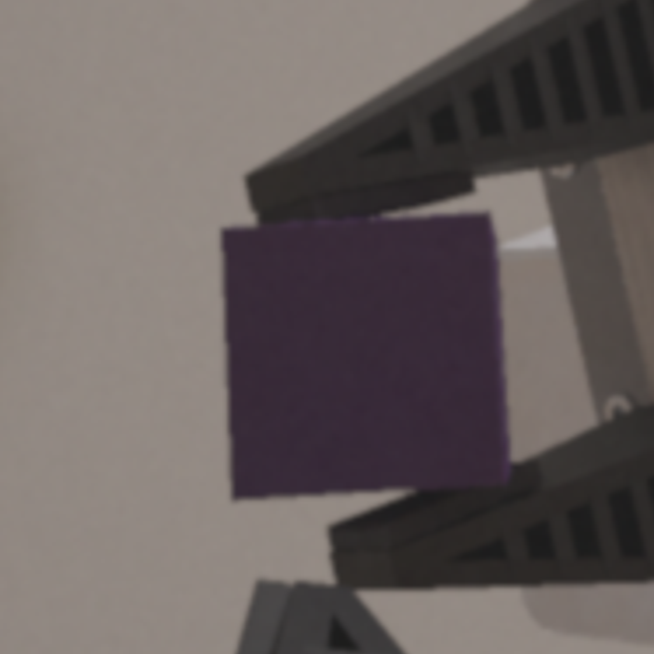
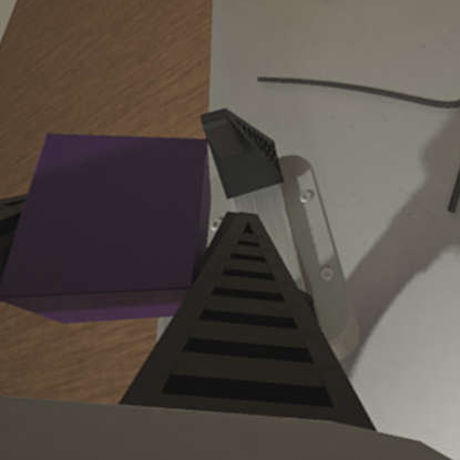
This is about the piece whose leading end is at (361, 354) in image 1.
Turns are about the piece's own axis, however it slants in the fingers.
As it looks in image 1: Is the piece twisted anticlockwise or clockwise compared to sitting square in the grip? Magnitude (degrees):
clockwise, 9.4 deg

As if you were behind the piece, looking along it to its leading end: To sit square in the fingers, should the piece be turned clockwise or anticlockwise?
clockwise

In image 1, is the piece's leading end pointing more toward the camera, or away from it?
toward

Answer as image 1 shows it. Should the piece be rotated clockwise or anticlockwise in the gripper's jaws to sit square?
anticlockwise

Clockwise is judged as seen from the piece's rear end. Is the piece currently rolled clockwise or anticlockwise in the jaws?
anticlockwise
